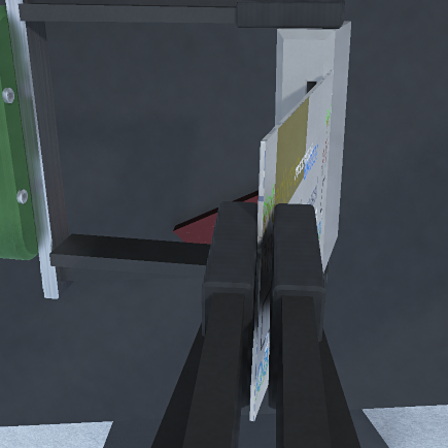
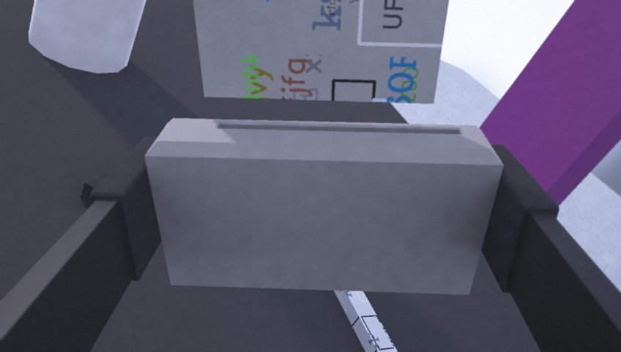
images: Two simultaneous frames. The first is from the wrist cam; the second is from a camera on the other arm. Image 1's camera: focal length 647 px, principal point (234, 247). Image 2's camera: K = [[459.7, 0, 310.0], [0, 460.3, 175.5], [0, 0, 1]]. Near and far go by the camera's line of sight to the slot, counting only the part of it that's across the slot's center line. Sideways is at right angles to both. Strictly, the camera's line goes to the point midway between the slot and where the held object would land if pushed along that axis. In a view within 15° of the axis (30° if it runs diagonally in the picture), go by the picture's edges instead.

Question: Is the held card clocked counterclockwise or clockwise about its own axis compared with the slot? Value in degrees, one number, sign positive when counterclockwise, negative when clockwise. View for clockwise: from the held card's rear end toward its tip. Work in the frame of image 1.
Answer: -1

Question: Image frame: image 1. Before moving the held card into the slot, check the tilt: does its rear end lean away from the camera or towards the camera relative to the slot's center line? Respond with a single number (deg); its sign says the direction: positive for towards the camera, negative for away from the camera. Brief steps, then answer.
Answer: Tip at (324, 165)
50 mm back along its center line: (293, 223)
If it were straight, that would be at (290, 223)
The difference has a component of 2.1 px towards the camera
At about 4.13 px/mm, that's 2.1 / 4.13 = 0.5 mm
Its rear end leans asin(0.5 / 50) = 1° that way, so its tip points away from the camera
So: 1

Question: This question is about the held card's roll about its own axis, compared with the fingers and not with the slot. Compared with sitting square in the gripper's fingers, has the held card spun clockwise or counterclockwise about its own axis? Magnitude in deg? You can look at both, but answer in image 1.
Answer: 0 degrees

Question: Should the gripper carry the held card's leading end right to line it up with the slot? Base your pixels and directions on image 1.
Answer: no

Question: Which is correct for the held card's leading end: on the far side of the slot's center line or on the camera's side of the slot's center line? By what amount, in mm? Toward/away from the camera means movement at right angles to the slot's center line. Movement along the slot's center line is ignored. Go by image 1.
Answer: 7.1 mm to the camera's side

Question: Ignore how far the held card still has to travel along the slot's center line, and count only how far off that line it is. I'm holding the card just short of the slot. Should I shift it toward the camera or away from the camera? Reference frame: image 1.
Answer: I should shift it away from the camera.

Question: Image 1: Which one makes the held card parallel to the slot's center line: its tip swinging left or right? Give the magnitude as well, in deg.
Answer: 1 degree right

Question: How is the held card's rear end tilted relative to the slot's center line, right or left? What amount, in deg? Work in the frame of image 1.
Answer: 1 degree right
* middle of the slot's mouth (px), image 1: (307, 176)
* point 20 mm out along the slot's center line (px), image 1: (294, 196)
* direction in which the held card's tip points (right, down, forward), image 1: [0.26, -0.38, 0.89]
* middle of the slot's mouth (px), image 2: (338, 128)
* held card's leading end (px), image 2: (317, 100)
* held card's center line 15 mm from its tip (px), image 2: (318, 35)
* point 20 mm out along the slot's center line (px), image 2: (342, 40)
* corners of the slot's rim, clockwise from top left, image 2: (219, 122), (459, 128), (462, 133), (216, 127)
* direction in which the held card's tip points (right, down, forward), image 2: [-0.01, 0.86, 0.51]
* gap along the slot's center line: 4.4 mm
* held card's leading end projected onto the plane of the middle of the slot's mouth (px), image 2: (317, 117)
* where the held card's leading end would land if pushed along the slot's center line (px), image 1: (326, 161)
